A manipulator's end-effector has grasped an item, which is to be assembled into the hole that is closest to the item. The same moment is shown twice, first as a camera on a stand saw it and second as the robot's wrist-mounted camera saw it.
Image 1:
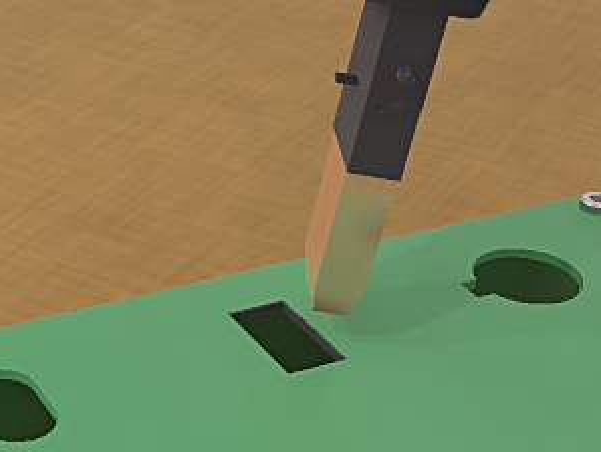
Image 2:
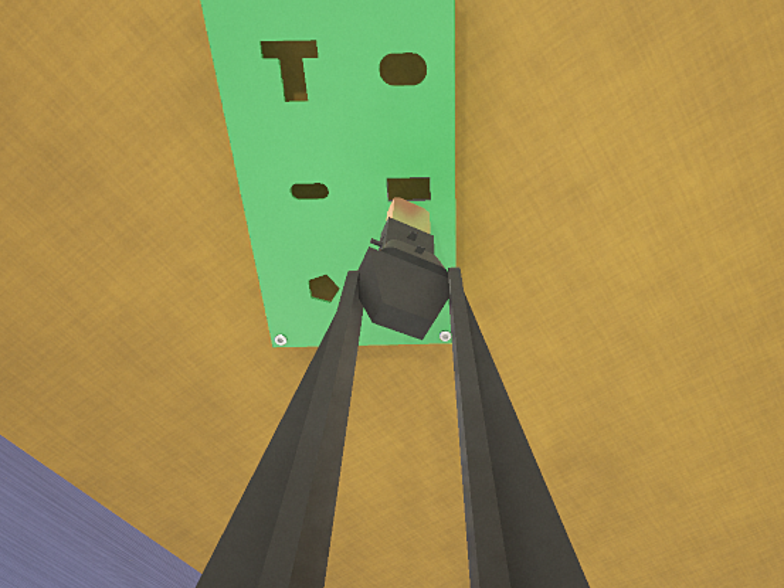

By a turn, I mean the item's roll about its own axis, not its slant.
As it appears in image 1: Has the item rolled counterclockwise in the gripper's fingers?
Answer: No

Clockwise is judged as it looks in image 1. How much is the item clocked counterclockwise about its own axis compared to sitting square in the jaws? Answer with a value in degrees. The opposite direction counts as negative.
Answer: -27

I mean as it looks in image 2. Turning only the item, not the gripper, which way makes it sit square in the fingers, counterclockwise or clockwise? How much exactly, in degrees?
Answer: Counterclockwise, 27°
